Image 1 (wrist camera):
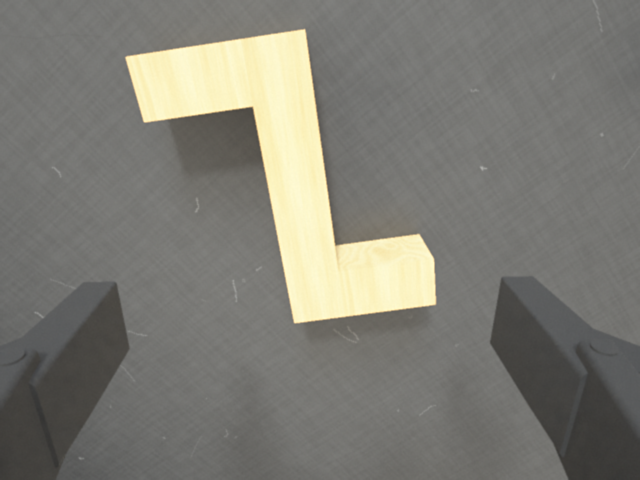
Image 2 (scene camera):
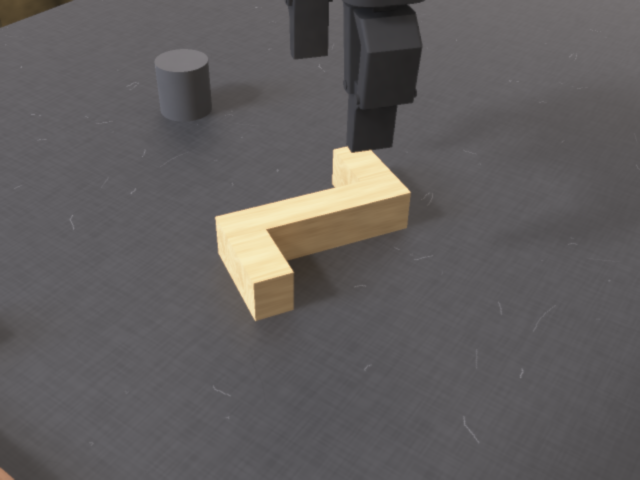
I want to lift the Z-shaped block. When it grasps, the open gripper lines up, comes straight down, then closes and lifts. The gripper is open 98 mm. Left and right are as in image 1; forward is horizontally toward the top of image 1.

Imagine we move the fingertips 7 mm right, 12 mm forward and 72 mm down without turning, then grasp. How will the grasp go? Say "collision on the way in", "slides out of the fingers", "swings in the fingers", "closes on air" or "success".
success

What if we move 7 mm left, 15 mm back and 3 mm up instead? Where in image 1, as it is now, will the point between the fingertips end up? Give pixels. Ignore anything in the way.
(286, 369)

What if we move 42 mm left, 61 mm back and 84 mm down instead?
(223, 329)
